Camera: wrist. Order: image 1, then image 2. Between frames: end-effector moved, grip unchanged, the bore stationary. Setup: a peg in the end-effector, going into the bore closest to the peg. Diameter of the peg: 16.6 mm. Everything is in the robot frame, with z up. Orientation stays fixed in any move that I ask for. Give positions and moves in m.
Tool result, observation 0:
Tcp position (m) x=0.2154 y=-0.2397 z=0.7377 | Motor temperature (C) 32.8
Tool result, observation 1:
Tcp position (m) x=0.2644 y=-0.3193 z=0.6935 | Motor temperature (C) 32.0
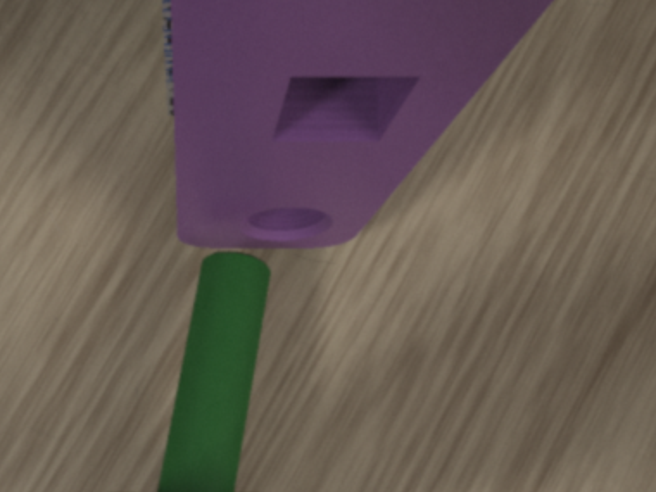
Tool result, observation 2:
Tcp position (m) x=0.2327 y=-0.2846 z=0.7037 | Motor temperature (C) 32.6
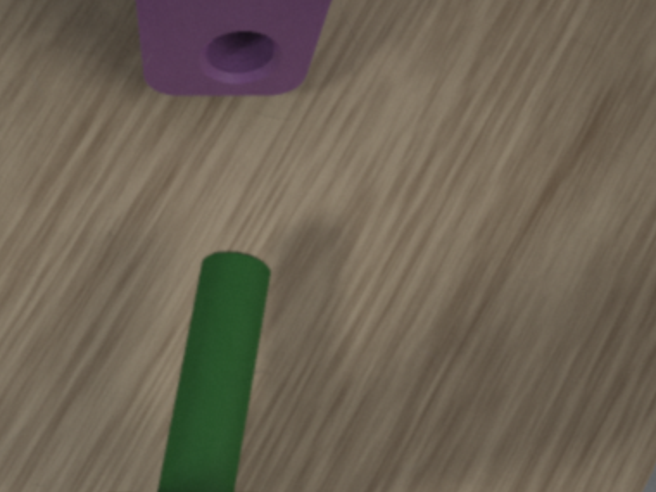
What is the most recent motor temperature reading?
32.6 C
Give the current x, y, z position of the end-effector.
x=0.2327 y=-0.2846 z=0.7037
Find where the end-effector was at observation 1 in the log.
x=0.2644 y=-0.3193 z=0.6935
